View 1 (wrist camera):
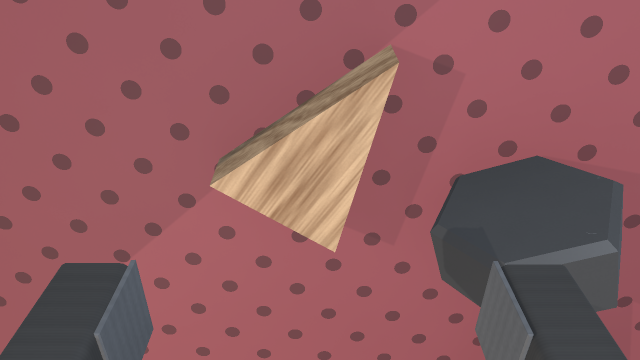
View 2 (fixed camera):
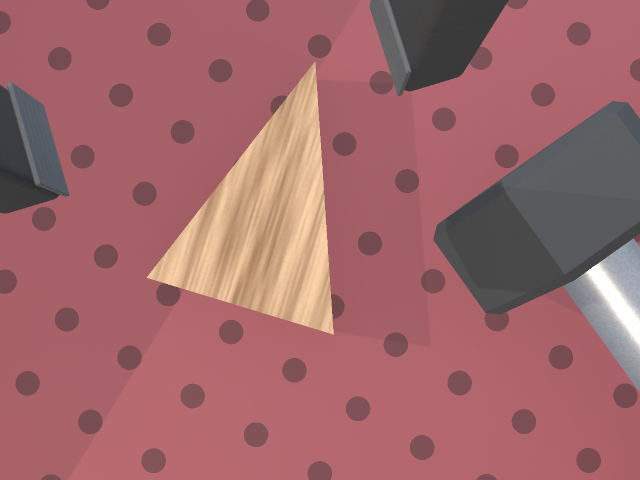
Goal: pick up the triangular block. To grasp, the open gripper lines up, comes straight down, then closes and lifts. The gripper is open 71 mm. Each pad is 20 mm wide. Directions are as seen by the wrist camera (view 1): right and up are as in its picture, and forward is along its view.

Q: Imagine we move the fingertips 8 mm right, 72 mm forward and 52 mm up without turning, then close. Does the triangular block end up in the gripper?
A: Yes
